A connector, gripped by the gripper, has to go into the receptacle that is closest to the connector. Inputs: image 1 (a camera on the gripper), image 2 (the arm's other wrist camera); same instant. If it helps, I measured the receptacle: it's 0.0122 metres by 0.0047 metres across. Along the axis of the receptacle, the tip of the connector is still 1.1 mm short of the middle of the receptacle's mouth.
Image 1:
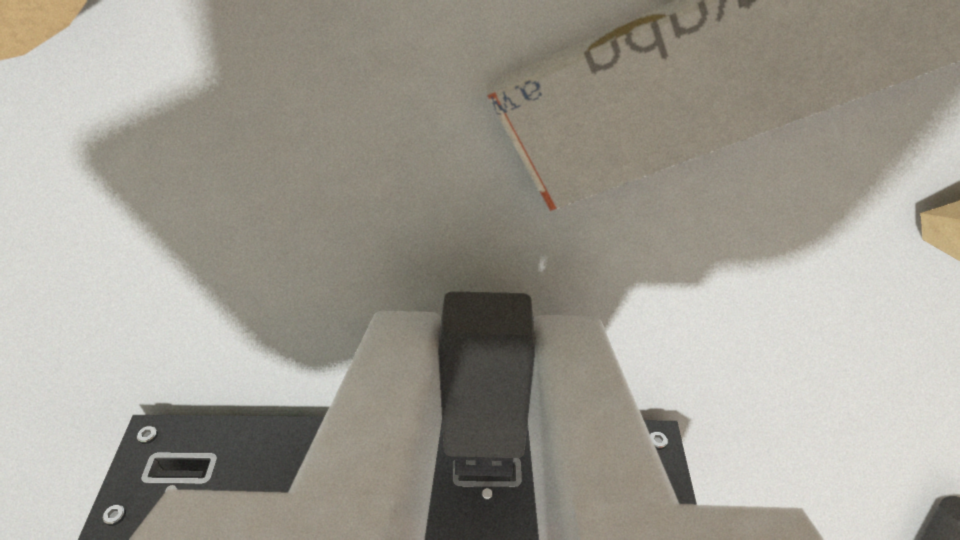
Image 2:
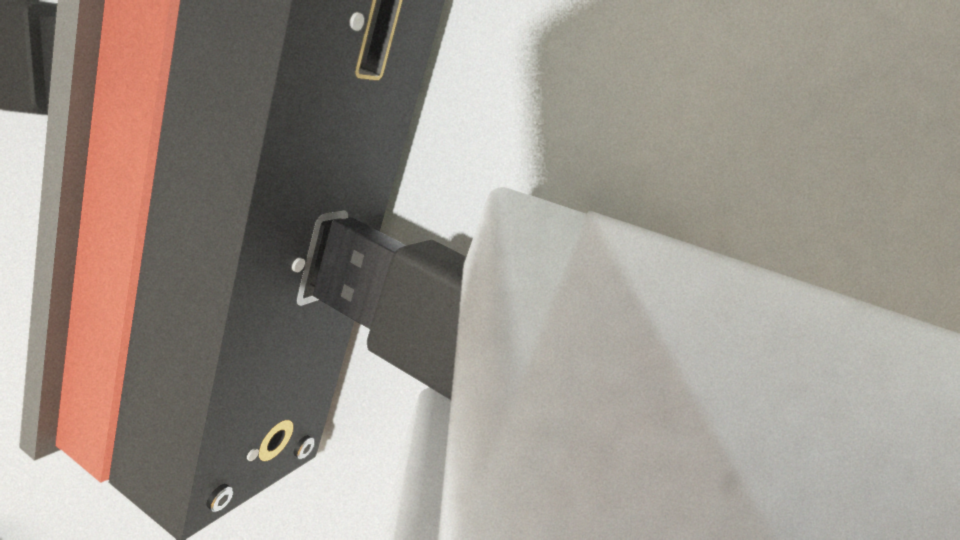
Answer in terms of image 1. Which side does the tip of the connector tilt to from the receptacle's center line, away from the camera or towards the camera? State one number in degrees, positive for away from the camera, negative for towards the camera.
0.0
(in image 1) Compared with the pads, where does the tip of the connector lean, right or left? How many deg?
0.0°
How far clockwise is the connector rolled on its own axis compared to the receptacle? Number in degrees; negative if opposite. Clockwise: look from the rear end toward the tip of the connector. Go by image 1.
+1.1
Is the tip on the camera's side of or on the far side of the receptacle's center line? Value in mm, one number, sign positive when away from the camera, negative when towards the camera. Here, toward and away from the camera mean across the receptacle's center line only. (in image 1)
+0.4
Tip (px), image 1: (483, 466)
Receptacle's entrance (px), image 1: (487, 471)
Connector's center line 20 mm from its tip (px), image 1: (485, 414)
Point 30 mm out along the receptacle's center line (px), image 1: (489, 388)
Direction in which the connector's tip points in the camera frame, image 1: [-0.01, 0.71, 0.70]
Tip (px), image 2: (331, 256)
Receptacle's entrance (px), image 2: (322, 258)
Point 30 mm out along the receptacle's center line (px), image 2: (499, 356)
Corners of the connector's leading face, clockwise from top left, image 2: (331, 219), (351, 216), (331, 290), (311, 296)
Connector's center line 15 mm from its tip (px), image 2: (415, 302)
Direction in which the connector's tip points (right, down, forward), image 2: [-0.84, -0.42, 0.35]
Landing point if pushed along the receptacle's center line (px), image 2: (325, 253)
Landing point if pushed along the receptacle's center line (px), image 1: (483, 469)
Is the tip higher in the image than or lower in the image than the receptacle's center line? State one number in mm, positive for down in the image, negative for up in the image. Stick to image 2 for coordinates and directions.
-0.9
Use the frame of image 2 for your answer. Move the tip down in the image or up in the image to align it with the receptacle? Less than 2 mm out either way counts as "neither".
neither
